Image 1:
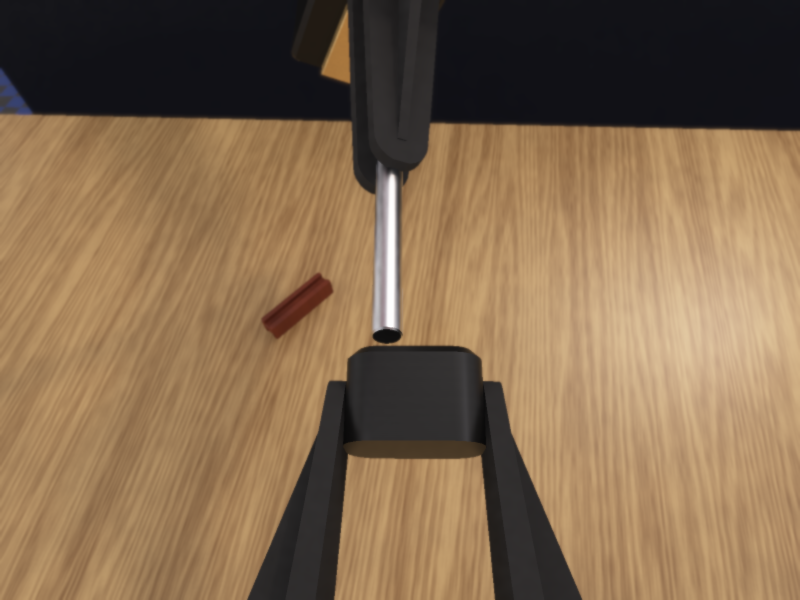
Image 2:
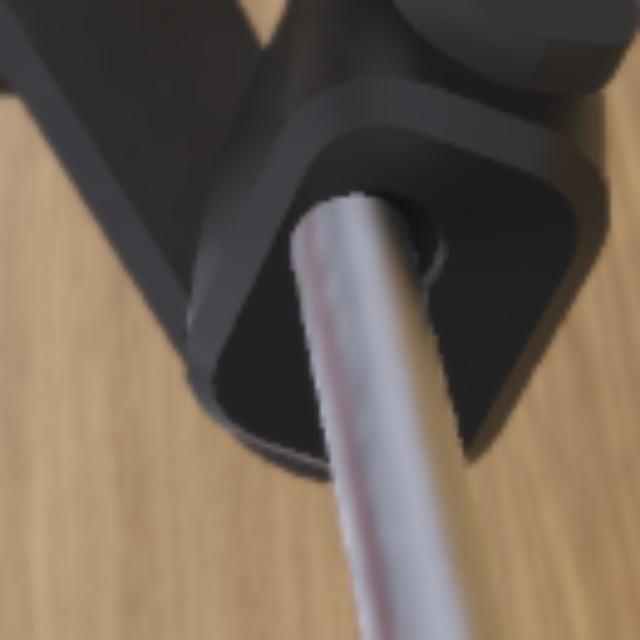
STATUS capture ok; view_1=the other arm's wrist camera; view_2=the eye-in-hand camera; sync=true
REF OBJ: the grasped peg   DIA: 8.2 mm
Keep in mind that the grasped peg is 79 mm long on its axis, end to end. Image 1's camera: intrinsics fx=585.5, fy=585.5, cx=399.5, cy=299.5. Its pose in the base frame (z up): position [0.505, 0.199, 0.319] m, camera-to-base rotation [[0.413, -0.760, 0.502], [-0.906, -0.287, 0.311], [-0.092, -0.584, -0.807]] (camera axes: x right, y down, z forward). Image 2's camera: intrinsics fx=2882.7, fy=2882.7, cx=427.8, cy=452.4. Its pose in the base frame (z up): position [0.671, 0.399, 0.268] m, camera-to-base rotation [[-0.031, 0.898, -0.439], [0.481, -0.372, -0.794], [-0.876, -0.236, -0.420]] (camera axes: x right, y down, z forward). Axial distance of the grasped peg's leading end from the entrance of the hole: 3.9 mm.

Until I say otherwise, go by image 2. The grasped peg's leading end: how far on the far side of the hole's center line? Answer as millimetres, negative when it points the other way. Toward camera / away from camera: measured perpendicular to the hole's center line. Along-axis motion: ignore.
-3.2
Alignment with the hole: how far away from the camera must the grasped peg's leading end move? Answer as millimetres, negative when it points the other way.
3.2
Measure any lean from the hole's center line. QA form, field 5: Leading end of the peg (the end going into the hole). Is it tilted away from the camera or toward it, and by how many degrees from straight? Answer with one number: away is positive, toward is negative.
-3°
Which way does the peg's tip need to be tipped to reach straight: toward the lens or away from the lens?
Away from the lens, by 3°.
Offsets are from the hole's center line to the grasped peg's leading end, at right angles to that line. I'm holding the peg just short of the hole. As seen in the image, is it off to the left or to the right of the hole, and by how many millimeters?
To the left, 1.7 mm
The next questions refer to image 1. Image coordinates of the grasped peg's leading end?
(386, 336)
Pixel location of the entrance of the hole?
(396, 354)
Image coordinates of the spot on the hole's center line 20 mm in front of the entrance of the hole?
(397, 284)
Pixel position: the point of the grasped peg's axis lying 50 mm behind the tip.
(388, 194)
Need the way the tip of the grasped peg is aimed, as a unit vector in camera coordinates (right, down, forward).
[0.00, 0.82, -0.57]
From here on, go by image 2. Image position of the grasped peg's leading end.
(349, 240)
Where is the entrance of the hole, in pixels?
(374, 248)
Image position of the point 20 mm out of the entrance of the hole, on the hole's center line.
(364, 424)
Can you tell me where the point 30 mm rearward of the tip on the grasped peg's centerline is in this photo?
(414, 540)
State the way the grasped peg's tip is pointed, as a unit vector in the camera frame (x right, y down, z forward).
[-0.15, -0.66, 0.74]
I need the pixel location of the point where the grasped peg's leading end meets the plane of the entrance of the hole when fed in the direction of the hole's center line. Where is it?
(351, 208)
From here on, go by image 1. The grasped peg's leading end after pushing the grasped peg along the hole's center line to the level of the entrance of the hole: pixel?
(386, 351)
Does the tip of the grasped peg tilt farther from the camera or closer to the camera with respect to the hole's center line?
closer
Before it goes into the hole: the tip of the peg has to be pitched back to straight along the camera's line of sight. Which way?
Away from the lens
